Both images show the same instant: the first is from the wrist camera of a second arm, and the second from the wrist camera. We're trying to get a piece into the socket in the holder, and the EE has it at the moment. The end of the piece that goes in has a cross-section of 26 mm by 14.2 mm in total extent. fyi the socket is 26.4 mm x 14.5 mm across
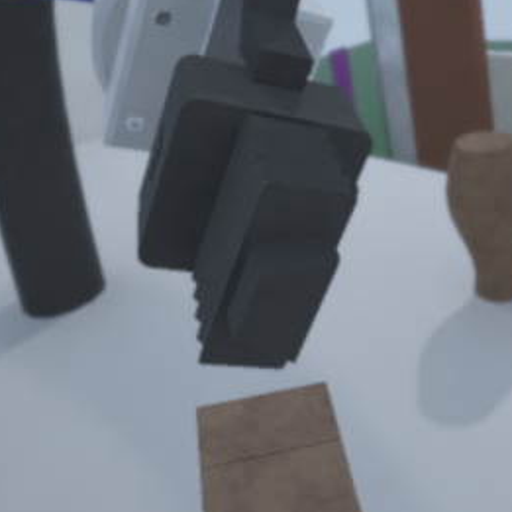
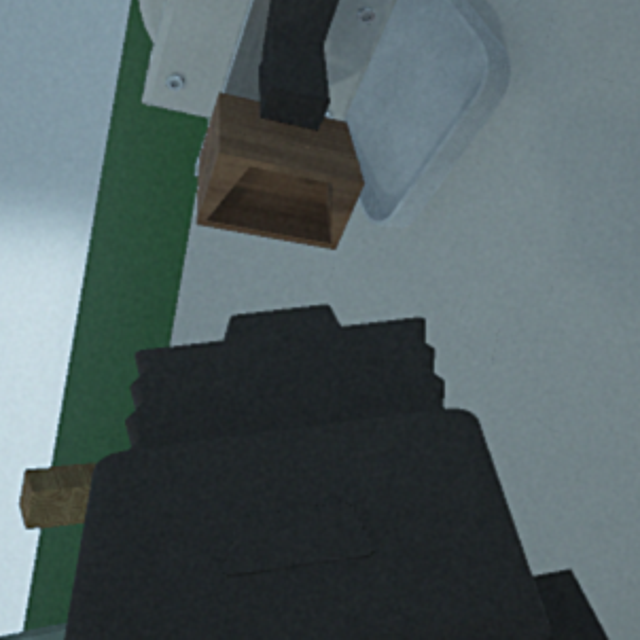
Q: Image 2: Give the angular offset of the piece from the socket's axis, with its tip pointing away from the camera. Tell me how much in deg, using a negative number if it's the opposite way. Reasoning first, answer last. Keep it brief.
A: Tip at [283, 338]
30 mm back along its center line: [297, 506]
If it were straight, that would be at [299, 508]
The difference has a component of 1.9 px toward the camera
At about 4.32 px/mm, that's 1.9 / 4.32 = 0.4 mm
Its tail end leans asin(0.4 / 30) = 1° that way, so its tip points away from the camera
Answer: 1
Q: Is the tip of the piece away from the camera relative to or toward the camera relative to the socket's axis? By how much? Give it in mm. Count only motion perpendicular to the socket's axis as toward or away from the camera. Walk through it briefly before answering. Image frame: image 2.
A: Image 2: tip at [283, 338], socket at [280, 204]
Image 1: tip at [282, 313], socket at [268, 463]
Let g be the gap along the axis, d the offset away from image 2's camera, and s the offset to the right in image 2
s ≈ -2.1 mm
In image 2 it looks 22.4 mm out along the axis: 0.61 g + 0.79 d + 0.01 s = 22.4
In image 1 it looks 23.3 mm out along the axis: 0.83 g - 0.23 d - 0.51 s = 23.3
Solving: g = 28.5 mm, d = 6.3 mm
Answer: away, 6.3 mm
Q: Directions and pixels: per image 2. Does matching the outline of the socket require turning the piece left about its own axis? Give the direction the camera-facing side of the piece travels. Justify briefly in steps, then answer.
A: Across its tip, its midline runs from [211, 346] to [353, 329]
Matched to the socket, that would run from [213, 327] to [349, 348]
So it's rolled about 21° left
Answer: no
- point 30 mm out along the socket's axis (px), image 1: [244, 312]
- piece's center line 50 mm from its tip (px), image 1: [246, 163]
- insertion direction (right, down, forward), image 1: [0.22, 0.46, -0.86]
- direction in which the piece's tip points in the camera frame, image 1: [0.23, 0.47, -0.85]
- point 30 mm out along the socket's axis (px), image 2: [293, 316]
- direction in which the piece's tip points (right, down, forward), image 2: [-0.12, -0.51, 0.85]
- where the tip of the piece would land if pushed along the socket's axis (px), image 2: [272, 230]
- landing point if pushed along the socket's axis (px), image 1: [314, 455]
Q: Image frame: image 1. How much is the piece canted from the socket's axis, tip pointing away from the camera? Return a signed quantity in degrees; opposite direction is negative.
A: 1
